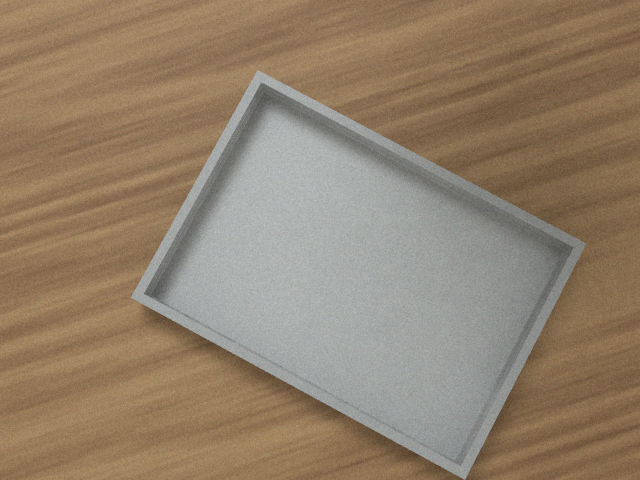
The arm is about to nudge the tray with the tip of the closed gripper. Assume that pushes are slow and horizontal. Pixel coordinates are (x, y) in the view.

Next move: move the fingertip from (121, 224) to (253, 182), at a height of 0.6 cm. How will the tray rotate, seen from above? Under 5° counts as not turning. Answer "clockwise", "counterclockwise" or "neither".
clockwise
